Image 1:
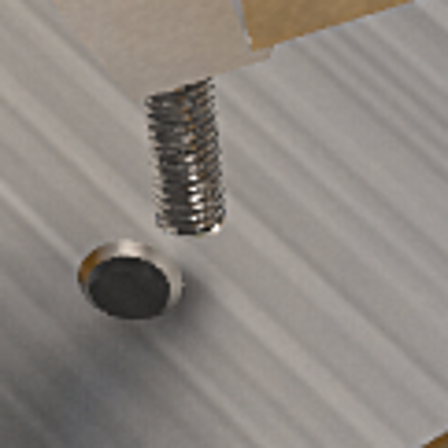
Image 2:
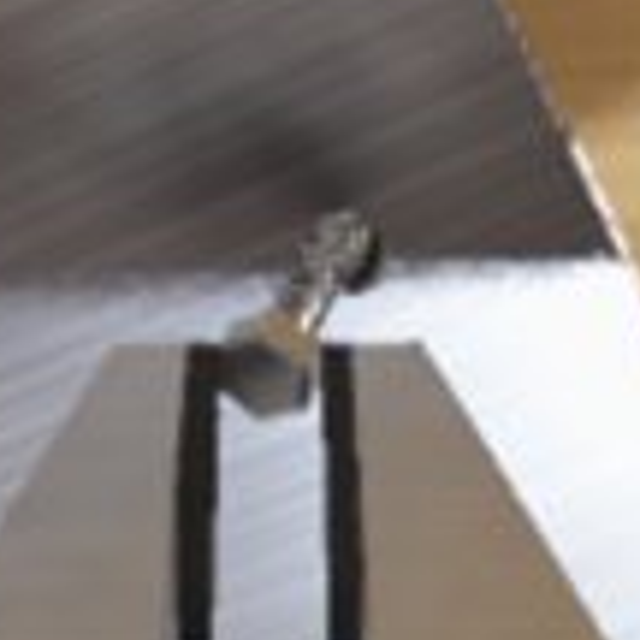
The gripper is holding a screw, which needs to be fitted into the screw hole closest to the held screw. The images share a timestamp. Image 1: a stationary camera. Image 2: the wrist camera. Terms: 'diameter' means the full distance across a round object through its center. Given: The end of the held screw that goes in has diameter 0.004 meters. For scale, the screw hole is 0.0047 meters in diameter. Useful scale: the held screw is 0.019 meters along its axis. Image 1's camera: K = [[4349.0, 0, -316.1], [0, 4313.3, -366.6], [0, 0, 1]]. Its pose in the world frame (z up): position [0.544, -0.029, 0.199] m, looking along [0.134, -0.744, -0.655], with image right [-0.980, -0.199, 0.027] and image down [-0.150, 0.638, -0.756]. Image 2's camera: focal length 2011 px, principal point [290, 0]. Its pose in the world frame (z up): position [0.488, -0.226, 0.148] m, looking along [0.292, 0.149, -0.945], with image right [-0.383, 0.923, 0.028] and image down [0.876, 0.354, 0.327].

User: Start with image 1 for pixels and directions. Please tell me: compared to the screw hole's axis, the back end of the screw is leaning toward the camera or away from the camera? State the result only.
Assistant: away

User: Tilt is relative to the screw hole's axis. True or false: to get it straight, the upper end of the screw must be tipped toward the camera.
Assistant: True

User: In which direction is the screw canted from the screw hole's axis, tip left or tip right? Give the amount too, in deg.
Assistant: 12.0 degrees right

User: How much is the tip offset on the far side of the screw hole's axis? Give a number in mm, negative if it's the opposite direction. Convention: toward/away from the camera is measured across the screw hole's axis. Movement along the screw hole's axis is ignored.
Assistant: 2.3

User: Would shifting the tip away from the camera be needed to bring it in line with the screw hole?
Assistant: no
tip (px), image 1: [191, 222]
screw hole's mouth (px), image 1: [130, 280]
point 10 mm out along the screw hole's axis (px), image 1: [147, 160]
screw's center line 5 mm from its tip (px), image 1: [184, 145]
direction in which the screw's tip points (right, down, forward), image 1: [0.13, 0.91, 0.39]
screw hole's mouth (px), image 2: [353, 260]
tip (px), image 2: [341, 235]
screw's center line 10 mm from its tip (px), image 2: [300, 308]
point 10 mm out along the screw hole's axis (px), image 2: [361, 324]
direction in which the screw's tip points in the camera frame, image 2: [0.30, -0.40, 0.87]
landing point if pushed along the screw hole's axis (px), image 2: [339, 217]
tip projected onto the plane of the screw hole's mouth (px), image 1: [185, 258]
